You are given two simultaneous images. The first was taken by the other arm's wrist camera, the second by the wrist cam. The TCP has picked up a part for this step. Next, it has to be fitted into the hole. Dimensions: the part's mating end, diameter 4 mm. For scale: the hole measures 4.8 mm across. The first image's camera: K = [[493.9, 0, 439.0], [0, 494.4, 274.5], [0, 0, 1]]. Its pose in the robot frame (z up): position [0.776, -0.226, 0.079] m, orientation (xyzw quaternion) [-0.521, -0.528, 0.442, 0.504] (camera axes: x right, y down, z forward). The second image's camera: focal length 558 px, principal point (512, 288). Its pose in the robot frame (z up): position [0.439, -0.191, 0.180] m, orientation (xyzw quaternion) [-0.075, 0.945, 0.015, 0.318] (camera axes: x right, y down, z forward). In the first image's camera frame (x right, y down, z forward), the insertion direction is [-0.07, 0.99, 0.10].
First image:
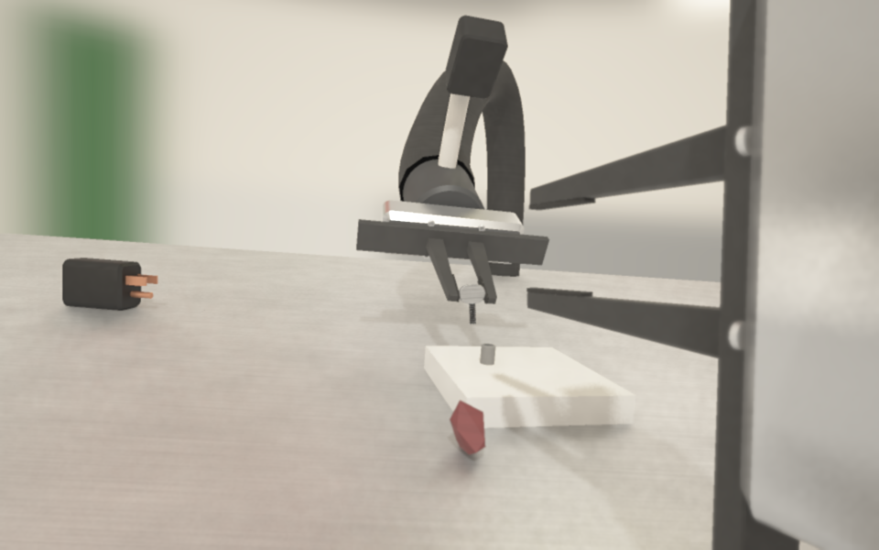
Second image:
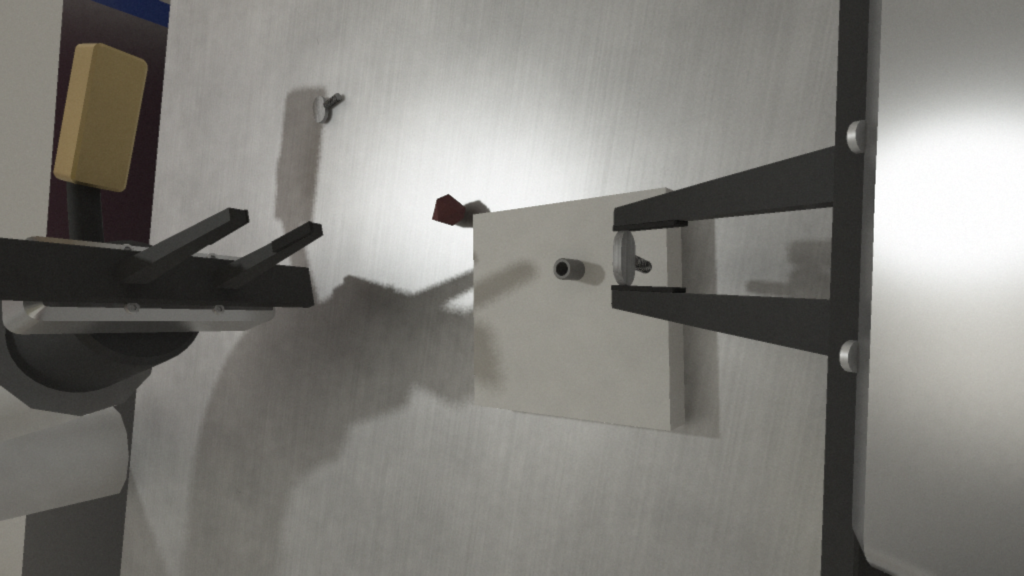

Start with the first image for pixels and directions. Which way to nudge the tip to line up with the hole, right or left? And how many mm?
9.1 mm right

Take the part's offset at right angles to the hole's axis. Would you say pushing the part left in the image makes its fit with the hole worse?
Yes

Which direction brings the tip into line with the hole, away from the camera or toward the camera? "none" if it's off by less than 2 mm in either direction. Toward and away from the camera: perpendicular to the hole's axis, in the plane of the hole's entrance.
toward

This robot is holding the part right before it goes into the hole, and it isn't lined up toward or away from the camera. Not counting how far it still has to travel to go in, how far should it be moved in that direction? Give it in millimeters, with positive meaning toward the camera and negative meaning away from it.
+30.1 mm

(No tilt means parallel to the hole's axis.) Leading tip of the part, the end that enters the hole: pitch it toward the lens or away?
Away

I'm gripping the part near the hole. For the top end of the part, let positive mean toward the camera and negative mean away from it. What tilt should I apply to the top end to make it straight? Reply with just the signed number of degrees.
2.0
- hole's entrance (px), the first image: (488, 344)
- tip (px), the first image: (472, 323)
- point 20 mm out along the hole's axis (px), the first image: (491, 305)
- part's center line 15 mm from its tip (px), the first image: (471, 297)
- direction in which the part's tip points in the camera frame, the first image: [0.04, 1.00, 0.06]
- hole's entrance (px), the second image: (561, 268)
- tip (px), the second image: (645, 267)
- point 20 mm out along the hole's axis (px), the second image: (526, 265)
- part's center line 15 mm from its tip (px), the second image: (626, 259)
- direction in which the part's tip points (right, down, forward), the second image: [0.55, 0.12, 0.83]
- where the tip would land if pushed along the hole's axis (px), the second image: (651, 267)
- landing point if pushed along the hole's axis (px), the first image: (472, 330)
